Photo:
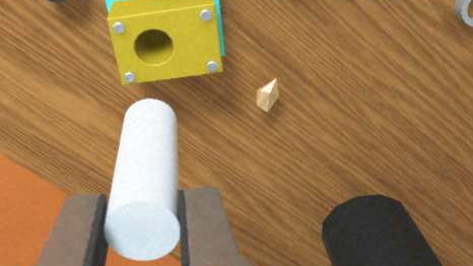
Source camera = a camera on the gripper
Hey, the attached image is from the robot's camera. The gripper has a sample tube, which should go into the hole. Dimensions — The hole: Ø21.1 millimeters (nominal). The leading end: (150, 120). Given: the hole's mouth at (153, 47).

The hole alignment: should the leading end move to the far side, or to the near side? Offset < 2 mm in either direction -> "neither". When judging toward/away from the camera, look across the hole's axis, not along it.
Far side

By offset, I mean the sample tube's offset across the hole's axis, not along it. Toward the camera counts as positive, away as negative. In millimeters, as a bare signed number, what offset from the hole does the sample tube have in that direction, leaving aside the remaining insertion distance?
3.7

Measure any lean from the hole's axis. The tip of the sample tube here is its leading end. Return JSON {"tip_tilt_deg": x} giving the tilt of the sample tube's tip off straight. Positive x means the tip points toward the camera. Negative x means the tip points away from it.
{"tip_tilt_deg": -4}

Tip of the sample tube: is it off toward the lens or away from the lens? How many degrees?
Away from the lens, 4°

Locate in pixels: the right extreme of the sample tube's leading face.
(174, 122)

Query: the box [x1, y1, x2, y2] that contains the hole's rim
[134, 30, 173, 65]

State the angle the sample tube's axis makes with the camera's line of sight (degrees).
31

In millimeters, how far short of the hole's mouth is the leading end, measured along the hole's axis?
71.7 mm

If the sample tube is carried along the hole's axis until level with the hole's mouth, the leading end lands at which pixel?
(155, 41)
